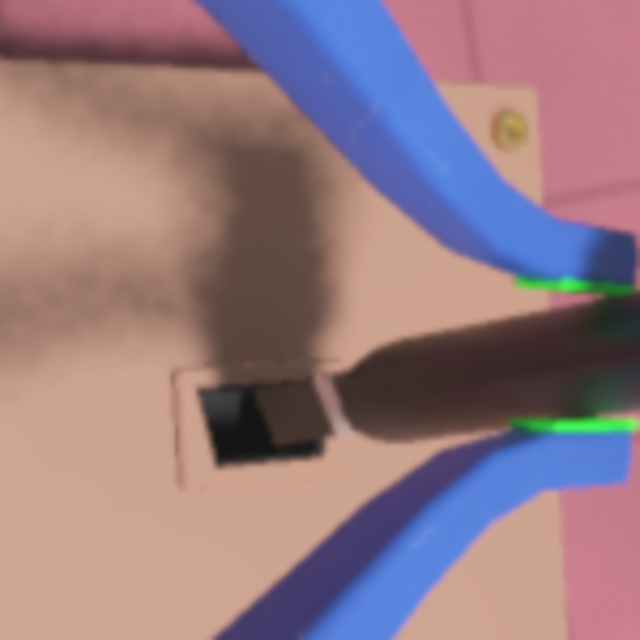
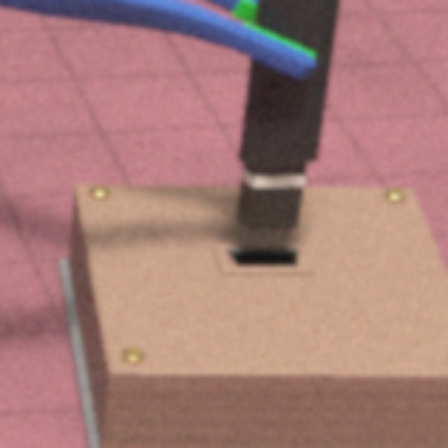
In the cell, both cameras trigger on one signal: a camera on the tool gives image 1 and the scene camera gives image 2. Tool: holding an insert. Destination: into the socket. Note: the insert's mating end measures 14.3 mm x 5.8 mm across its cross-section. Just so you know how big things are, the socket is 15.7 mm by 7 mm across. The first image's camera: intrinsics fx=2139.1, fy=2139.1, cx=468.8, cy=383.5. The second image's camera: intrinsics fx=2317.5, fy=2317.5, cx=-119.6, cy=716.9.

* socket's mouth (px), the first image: x=268, y=422
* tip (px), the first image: x=314, y=405
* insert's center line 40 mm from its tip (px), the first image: x=588, y=359
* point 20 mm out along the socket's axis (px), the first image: x=390, y=420
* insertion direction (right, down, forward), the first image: [-0.65, 0.03, 0.76]
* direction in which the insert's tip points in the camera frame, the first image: [-0.65, 0.11, 0.75]
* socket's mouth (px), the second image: x=264, y=256
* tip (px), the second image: x=269, y=224
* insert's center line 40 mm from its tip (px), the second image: x=292, y=51
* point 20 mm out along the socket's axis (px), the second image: x=275, y=176
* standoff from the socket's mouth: 7.3 mm
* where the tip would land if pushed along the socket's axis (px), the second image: x=265, y=253
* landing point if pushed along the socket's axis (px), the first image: x=272, y=407

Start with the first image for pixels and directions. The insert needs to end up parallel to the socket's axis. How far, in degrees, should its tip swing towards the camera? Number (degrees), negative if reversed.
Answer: 0.0

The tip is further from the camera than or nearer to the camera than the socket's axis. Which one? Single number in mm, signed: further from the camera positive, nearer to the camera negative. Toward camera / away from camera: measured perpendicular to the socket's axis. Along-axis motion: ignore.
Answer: 0.5

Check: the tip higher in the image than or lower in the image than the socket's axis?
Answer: higher

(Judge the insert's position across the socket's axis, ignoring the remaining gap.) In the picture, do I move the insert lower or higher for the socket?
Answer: Move it lower in the picture.

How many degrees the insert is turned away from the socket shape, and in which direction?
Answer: 7.6° counterclockwise

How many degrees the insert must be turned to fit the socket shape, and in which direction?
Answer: 7.6° clockwise
